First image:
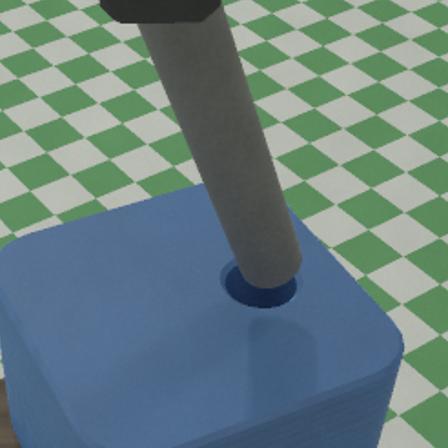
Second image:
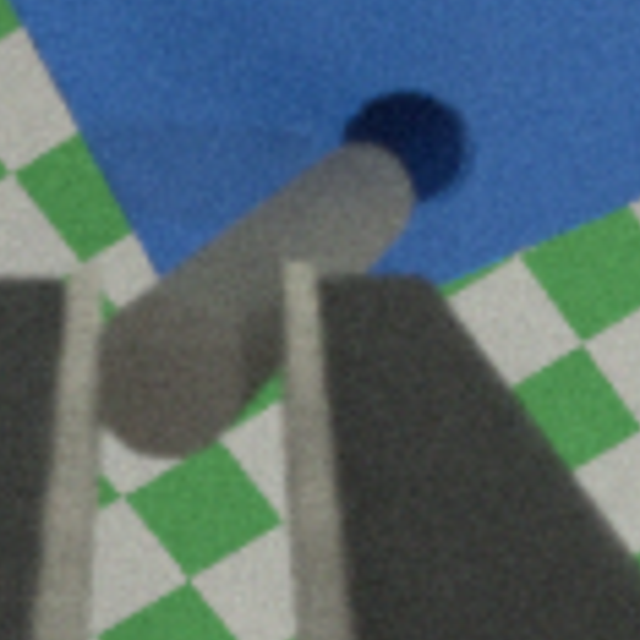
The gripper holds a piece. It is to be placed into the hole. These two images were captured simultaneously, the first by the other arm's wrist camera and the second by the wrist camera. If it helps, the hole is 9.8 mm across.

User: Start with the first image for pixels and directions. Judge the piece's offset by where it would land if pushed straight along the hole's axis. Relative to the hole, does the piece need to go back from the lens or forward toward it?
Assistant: Back from the lens, 3.7 mm.
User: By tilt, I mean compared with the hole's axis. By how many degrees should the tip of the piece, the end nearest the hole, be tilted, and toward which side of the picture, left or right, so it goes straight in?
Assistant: 16° to the left
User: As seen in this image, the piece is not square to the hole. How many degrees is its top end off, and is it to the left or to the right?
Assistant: 16 degrees, to the left
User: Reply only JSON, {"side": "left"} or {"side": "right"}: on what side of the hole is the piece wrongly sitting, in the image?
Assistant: {"side": "right"}
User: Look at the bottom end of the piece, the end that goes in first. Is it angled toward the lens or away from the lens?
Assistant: away
